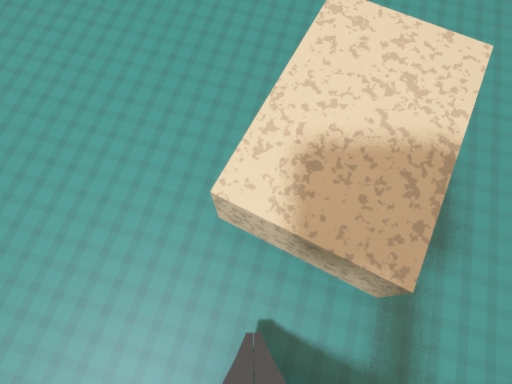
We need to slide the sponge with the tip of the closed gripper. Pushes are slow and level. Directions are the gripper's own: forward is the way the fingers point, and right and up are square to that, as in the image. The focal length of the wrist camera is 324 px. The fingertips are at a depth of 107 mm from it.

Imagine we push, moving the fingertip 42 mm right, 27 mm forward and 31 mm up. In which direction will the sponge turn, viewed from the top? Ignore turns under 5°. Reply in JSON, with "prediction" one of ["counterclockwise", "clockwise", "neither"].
{"prediction": "counterclockwise"}

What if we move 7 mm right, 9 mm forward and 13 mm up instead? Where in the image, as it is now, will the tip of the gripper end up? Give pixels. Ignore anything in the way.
(273, 294)

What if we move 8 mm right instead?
(277, 344)

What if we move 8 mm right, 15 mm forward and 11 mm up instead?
(273, 289)

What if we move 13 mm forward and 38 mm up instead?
(251, 225)

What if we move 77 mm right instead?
(482, 340)
